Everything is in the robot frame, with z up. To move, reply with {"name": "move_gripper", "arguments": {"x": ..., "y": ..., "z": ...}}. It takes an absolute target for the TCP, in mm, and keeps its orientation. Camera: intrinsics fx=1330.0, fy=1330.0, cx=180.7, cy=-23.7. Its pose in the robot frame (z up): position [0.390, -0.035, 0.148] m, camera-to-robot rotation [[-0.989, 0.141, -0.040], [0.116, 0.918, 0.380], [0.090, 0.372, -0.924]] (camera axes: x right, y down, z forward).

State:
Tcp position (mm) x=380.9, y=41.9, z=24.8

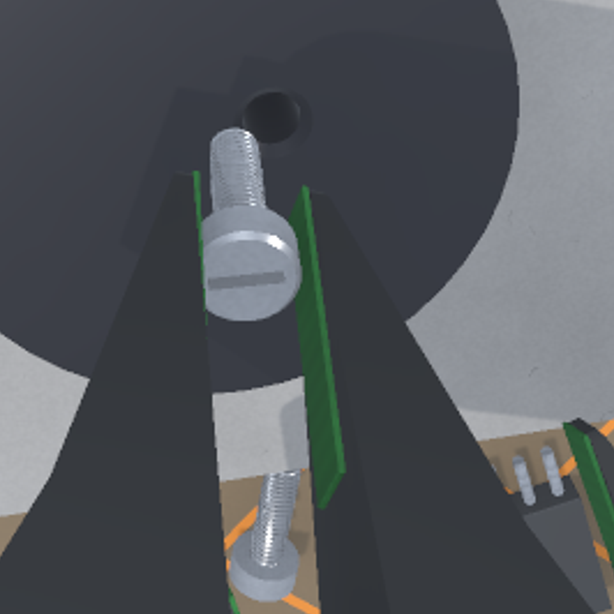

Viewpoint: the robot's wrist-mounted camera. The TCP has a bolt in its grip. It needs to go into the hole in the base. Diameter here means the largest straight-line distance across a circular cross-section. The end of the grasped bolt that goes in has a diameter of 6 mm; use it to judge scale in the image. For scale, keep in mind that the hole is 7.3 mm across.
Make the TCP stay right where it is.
{"name": "move_gripper", "arguments": {"x": 380.9, "y": 41.9, "z": 24.8}}
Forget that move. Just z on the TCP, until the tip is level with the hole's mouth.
{"name": "move_gripper", "arguments": {"x": 380.9, "y": 41.9, "z": 17.5}}
